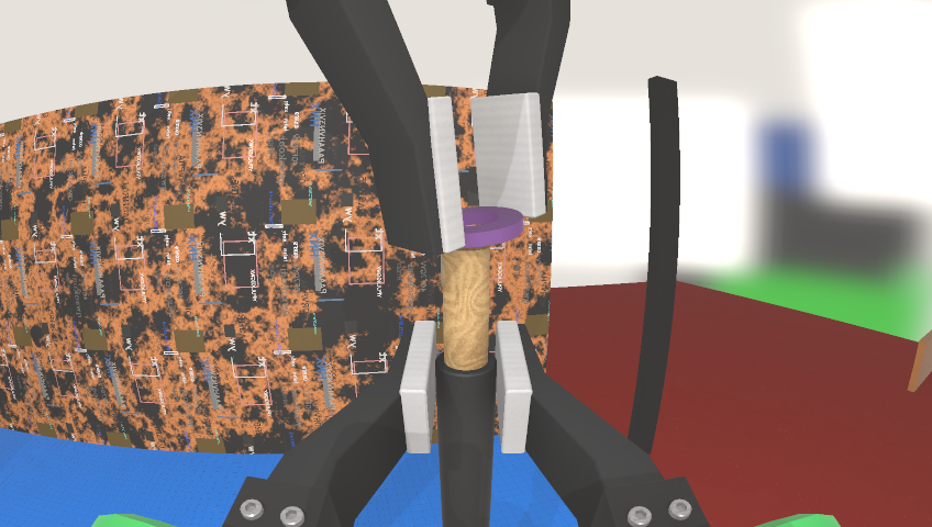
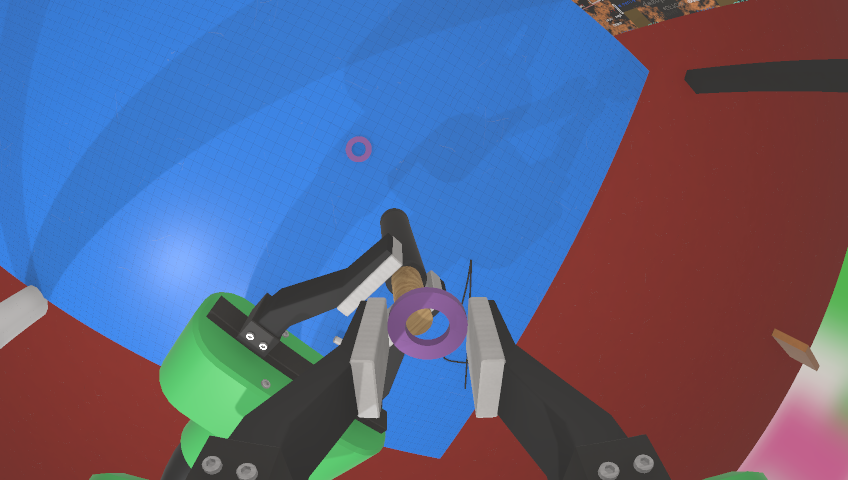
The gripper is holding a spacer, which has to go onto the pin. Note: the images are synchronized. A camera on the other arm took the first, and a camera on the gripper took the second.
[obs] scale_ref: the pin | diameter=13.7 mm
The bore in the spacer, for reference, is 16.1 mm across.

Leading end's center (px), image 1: (474, 232)
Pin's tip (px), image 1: (466, 245)
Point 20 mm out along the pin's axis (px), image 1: (466, 174)
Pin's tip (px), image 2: (414, 320)
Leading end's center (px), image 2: (427, 321)
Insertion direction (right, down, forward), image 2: [-0.13, -0.32, 0.94]
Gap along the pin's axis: 3.2 mm
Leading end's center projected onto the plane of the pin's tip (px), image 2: (426, 317)
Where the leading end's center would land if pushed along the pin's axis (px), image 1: (474, 242)
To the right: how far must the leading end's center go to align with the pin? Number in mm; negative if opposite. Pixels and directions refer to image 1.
-2.4
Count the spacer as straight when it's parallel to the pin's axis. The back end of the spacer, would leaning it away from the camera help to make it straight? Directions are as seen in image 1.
Yes
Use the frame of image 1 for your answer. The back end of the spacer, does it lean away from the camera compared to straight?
No
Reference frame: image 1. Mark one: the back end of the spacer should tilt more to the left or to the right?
right
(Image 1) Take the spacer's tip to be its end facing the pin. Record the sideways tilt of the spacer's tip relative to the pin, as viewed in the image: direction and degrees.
Right, 5°
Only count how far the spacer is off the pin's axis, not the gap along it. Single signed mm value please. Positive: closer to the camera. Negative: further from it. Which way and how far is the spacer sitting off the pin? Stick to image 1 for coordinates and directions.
-3.8
